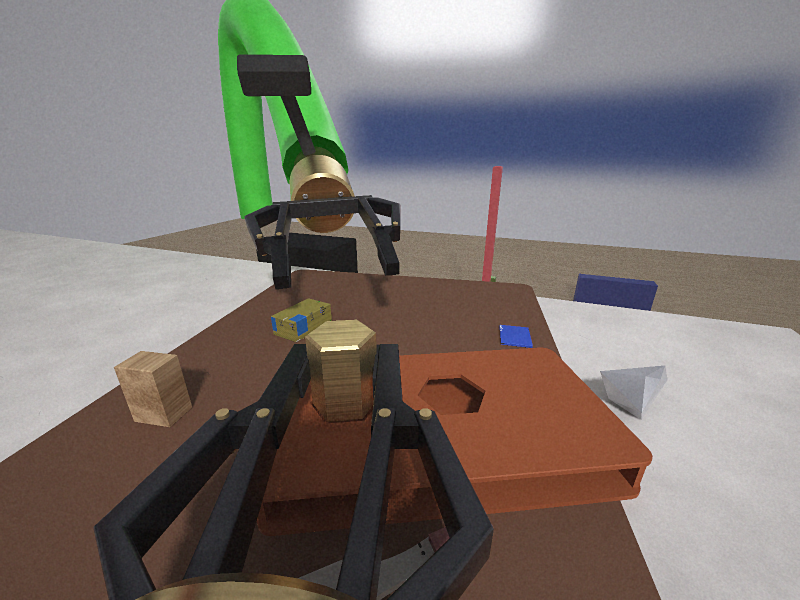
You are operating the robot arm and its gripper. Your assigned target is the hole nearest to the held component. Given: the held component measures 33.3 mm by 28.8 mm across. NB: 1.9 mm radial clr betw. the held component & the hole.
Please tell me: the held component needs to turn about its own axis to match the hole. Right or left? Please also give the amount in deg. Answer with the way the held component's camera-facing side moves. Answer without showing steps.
left, 1 deg
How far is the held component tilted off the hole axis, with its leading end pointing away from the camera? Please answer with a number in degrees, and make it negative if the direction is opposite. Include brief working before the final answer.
If it were straight, the held component would be seen about 51° from end-on
It's seen about 52° from end-on
Its top leans 52 - 51 = 1° farther from the camera, so its leading end points closer to the camera
Answer: -1
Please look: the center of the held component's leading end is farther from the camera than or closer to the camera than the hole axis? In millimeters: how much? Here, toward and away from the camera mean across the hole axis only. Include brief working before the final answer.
Leading end at [345, 402], hole at [346, 400]
Gap along the axis ≈ 0.3 mm
Pushed straight in, it lands at [345, 403]
Its miss has a component of 3.1 px closer to the camera
Scale that way ≈ 1.24 px/mm
Offset = 3.1 / 1.24 = 2.5 mm
Answer: closer, 2.5 mm
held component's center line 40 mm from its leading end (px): [340, 334]
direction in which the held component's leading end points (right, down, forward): [0.00, 0.92, 0.38]
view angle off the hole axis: 51 deg
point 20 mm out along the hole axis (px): [344, 367]
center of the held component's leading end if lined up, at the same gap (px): [346, 399]
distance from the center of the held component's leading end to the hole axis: 2.5 mm
